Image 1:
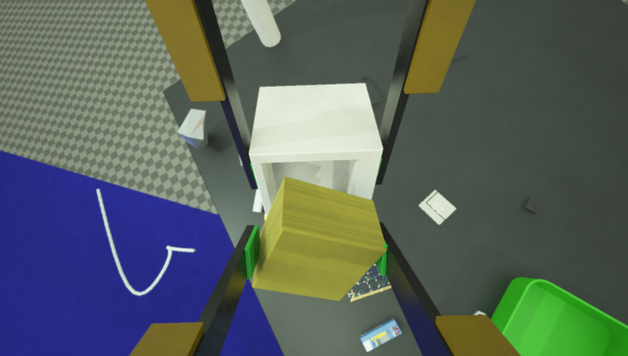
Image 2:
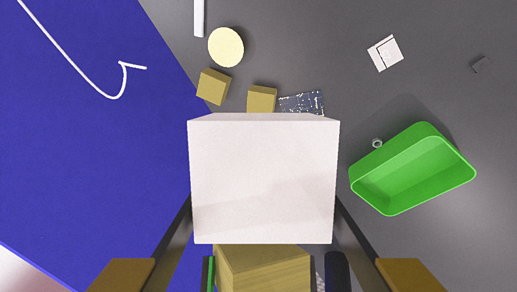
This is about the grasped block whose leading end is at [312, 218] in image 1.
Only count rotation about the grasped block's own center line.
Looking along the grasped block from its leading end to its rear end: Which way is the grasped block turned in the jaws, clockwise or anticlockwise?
Anticlockwise
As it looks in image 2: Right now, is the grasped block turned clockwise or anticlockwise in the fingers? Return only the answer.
Anticlockwise
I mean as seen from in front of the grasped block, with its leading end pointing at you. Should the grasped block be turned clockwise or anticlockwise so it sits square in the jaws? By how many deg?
Clockwise, 22.3°
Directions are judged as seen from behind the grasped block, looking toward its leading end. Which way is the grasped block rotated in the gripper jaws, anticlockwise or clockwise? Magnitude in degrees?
Clockwise, 22.3°
